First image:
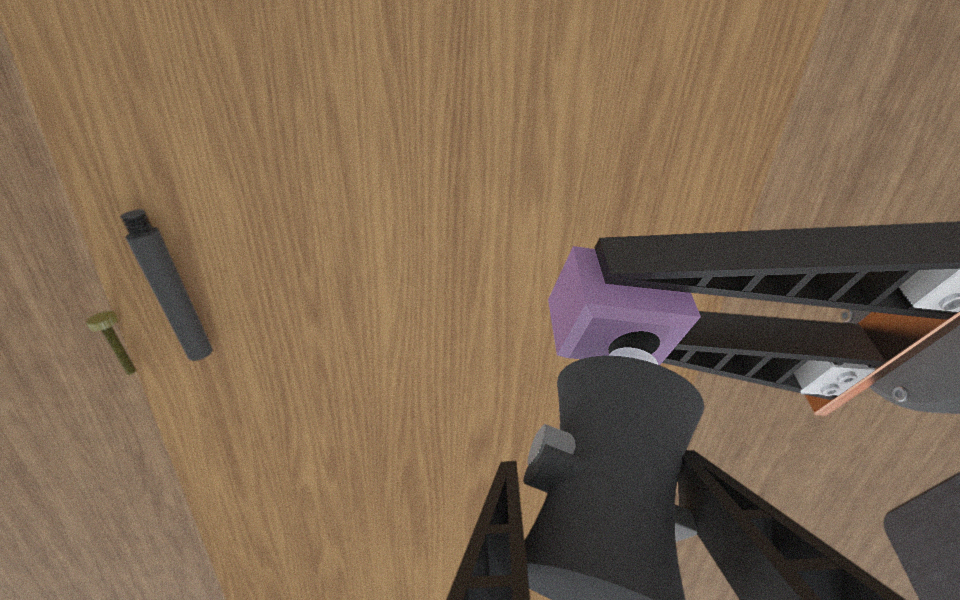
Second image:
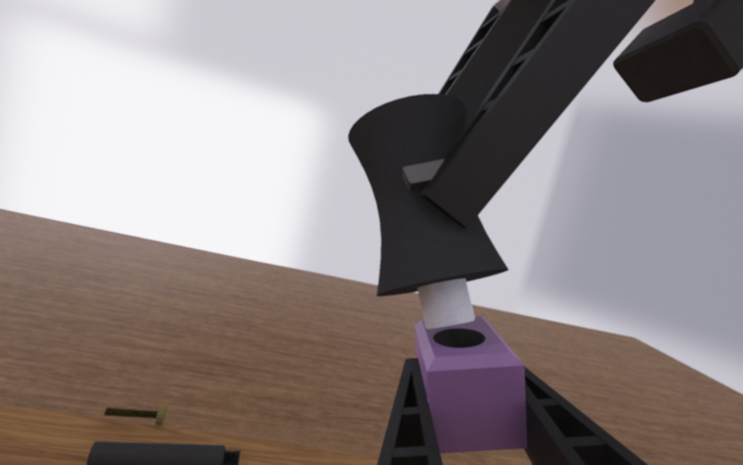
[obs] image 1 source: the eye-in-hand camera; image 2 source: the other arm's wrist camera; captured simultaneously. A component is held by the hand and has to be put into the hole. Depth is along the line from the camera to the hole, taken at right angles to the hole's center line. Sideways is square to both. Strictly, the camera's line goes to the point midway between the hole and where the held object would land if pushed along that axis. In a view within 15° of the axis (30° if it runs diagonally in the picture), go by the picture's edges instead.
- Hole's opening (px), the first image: (634, 346)
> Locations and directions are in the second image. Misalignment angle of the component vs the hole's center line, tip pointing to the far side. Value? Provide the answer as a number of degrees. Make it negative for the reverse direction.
-18
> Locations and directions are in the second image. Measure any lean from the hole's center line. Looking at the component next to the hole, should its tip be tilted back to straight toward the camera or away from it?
Its tip should be tilted back away from the camera.
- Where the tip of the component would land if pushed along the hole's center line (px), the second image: (451, 337)
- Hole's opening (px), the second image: (458, 337)
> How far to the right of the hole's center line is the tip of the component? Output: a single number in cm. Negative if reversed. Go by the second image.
-0.2
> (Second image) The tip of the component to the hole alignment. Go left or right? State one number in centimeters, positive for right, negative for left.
0.2
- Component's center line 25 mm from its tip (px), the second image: (430, 234)
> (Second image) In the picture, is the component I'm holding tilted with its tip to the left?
No
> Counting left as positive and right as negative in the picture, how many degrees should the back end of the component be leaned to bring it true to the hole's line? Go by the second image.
-10°
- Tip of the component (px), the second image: (450, 324)
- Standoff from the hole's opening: 0.4 cm
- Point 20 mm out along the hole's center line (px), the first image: (653, 413)
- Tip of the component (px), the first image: (632, 361)
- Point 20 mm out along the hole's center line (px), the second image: (455, 263)
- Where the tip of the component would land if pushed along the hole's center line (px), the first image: (629, 350)
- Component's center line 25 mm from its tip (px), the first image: (618, 447)
